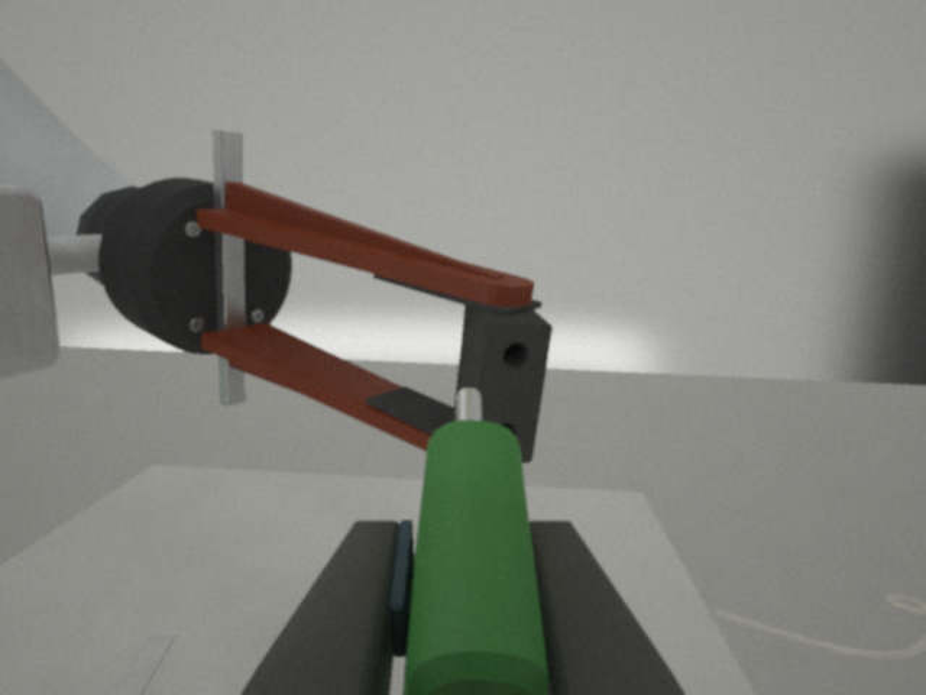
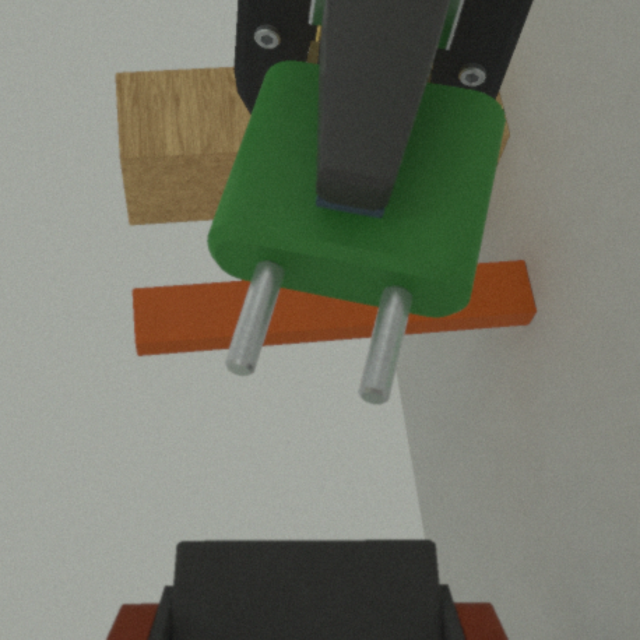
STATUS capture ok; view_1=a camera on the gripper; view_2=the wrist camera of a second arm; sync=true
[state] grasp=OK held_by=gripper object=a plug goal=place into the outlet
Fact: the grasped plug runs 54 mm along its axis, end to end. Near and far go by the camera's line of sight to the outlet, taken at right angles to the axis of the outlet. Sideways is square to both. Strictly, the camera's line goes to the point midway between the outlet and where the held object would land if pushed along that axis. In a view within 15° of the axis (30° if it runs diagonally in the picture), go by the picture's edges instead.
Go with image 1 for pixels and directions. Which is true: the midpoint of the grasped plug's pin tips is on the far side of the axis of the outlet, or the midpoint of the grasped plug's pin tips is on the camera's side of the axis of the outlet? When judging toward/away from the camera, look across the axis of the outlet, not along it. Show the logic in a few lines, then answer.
Image 1: leading end at [462, 436], outlet at [510, 396]
Image 2: leading end at [305, 384], outlet at [306, 565]
Let g be the gap along the axis, d the offset away from image 1's camera, and s the offset to the right in image 1
s ≈ -12.5 mm
In image 1 it looks 1.3 mm out along the axis: 0.47 g + 0.88 d + 0.09 s = 1.3
In image 2 it looks 24.3 mm out along the axis: 0.89 g - 0.25 d - 0.39 s = 24.3
Solving: g = 19.7 mm, d = -7.7 mm
=> Camera's side
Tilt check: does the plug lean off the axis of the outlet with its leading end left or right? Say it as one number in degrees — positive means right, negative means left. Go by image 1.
+15
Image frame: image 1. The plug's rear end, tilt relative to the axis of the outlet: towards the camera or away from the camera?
Away
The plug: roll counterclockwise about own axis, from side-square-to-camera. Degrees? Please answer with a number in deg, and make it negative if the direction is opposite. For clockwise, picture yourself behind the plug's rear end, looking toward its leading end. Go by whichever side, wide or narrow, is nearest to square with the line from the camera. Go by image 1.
-7
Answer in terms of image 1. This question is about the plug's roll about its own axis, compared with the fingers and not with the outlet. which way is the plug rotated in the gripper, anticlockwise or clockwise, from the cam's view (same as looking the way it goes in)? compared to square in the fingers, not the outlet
clockwise
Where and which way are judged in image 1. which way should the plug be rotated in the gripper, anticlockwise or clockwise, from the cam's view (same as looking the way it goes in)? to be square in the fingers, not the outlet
anticlockwise
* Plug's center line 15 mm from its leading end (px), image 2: [330, 294]
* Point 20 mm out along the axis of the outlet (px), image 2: [305, 442]
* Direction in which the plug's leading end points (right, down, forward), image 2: [-0.25, 0.83, -0.51]
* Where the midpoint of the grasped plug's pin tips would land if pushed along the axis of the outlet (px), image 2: [305, 509]
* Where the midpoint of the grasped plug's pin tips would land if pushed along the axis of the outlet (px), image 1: [445, 395]
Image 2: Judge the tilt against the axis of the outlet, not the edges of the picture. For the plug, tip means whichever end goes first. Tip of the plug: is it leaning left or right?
Left.
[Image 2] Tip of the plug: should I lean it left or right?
Right.
